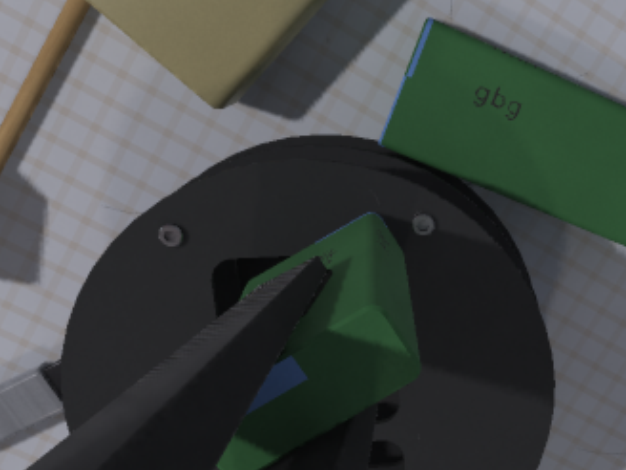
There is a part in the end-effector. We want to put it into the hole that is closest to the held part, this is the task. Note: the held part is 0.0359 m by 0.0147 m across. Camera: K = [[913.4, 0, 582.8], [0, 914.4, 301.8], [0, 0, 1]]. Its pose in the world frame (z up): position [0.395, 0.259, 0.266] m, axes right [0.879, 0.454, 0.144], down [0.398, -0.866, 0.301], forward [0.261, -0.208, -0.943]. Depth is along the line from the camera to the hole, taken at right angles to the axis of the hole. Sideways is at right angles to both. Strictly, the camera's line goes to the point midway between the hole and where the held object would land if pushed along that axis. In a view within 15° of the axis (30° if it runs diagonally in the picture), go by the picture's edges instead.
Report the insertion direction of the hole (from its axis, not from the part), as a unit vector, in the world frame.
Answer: [0.00, 0.00, -1.00]

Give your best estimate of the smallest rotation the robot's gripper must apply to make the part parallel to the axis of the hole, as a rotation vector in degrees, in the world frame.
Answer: [3, -4, 0]

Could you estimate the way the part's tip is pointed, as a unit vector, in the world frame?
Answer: [-0.06, -0.05, -1.00]

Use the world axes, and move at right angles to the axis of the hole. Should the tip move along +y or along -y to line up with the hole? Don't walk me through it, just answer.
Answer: -y

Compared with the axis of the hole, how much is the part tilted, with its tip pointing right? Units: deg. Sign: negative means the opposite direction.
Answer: -3

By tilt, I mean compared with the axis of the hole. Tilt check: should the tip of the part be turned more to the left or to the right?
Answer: right

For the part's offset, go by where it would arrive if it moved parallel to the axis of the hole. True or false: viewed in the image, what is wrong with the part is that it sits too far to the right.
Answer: True

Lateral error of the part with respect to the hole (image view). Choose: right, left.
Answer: Right

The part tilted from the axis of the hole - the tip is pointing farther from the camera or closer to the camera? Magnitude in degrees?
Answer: farther, 3°

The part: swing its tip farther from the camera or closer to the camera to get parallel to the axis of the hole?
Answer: closer

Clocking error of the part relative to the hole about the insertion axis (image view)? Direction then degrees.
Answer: CCW 27 deg

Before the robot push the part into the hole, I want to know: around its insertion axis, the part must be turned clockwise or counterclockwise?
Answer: Clockwise

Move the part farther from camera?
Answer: Yes

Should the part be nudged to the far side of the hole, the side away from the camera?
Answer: Yes
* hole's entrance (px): (303, 296)
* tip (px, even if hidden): (326, 271)
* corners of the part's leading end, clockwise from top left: (245, 285), (374, 211), (404, 258), (278, 331)
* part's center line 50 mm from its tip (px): (314, 338)
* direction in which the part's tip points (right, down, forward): [-0.22, -0.28, 0.93]
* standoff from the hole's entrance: 0.002 m
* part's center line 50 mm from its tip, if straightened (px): (293, 344)
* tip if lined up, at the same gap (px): (302, 297)
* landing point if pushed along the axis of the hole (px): (326, 270)
